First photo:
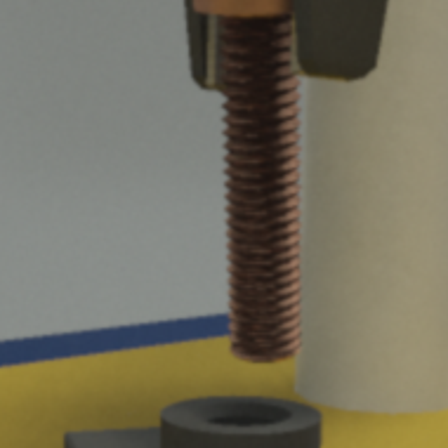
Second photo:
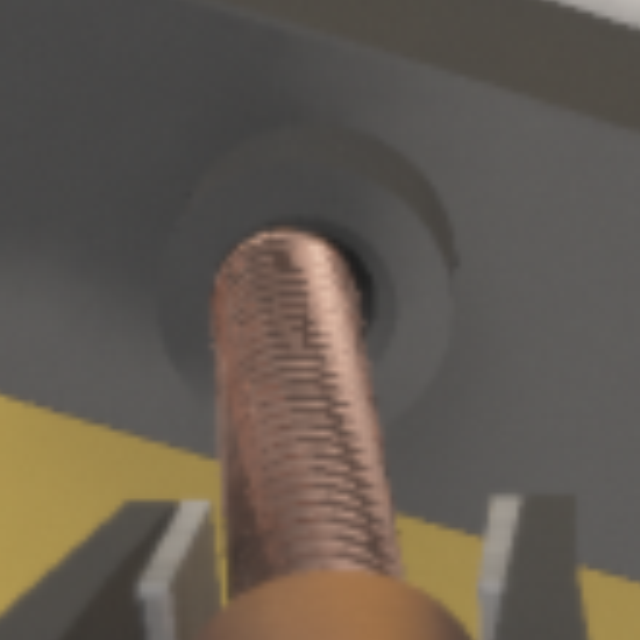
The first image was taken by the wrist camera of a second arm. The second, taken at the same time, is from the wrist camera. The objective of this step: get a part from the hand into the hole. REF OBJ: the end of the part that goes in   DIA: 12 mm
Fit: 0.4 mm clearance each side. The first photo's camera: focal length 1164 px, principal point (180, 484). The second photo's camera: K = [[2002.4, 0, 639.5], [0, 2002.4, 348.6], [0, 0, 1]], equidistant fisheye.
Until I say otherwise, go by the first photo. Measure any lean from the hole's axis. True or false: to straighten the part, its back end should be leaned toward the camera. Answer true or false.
false

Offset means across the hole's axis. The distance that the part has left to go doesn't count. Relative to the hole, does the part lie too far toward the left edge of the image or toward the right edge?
It lies too far toward the right edge.

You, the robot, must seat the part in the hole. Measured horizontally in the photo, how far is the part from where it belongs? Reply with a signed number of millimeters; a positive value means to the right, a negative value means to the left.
+3.7 mm

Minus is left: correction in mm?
-3.7 mm

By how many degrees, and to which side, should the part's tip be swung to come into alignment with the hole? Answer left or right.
2 degrees, left

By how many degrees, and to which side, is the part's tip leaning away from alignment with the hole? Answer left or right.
2 degrees, right

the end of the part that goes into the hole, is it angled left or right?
right

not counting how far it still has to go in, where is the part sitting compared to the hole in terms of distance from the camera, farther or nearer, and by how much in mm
farther, 3.3 mm
